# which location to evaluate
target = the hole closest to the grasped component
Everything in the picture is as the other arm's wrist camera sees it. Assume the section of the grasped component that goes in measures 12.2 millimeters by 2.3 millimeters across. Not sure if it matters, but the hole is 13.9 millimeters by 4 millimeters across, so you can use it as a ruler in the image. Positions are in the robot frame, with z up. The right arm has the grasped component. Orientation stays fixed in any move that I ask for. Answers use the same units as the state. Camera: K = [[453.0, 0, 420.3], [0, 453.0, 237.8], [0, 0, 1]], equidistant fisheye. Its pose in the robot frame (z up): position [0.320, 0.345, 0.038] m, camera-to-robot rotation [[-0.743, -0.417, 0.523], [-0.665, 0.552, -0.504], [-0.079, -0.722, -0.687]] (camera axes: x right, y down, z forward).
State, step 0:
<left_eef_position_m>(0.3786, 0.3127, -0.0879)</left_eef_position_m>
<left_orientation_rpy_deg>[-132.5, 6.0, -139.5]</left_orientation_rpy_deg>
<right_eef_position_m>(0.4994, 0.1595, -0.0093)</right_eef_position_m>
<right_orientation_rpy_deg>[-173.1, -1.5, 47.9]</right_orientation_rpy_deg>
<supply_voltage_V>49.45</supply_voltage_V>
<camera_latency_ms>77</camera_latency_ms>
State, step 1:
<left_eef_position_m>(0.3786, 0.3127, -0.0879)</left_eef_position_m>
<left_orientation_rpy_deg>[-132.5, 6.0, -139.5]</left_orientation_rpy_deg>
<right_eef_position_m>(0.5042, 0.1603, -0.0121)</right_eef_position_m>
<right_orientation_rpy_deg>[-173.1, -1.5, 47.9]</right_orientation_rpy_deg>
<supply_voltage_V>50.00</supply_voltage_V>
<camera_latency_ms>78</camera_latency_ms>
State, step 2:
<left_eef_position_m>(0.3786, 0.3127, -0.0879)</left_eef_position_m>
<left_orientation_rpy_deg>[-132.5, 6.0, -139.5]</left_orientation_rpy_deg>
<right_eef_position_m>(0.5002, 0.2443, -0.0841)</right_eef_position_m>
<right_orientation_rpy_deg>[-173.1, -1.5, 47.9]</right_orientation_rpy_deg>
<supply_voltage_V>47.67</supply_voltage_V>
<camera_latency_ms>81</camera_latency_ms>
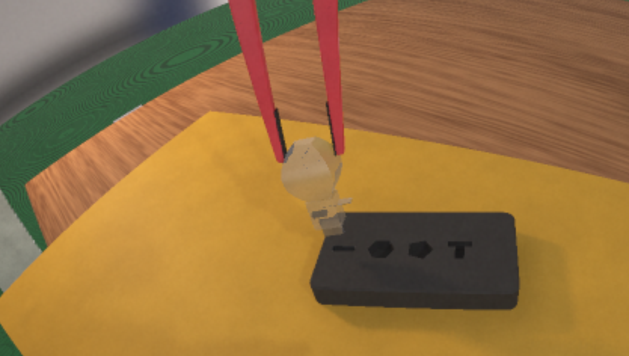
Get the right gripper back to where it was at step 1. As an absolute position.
(0.5042, 0.1603, -0.0121)
